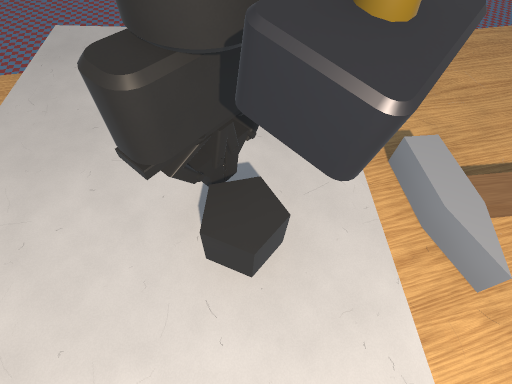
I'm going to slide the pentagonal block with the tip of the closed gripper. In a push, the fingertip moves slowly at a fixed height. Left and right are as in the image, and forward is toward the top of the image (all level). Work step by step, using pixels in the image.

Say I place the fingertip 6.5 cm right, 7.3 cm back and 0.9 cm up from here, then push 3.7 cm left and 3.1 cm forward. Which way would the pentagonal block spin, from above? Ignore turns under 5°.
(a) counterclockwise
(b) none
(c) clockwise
Center of mass: (242, 225)
Path: (340, 287) to (262, 227)
Looking along the push, its line passes 0.1 cm right of the center of mass.
That leaves almost no lever to turn it.
Answer: b
